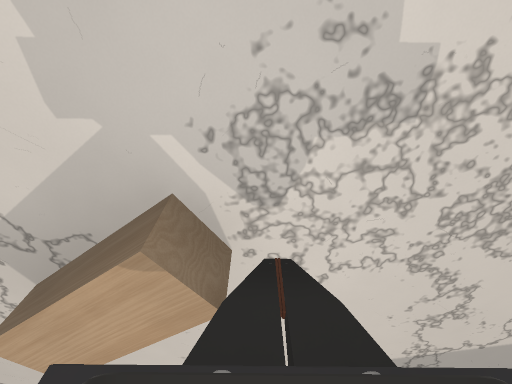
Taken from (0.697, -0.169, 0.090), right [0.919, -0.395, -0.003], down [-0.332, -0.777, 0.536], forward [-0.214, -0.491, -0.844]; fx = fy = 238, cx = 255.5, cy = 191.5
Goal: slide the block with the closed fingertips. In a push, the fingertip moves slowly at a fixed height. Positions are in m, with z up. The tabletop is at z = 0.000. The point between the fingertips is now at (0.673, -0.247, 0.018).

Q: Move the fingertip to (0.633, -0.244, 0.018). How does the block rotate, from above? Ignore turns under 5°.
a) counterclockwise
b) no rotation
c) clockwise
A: b

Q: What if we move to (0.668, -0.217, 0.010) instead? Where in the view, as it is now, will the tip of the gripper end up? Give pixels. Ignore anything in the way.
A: (239, 200)
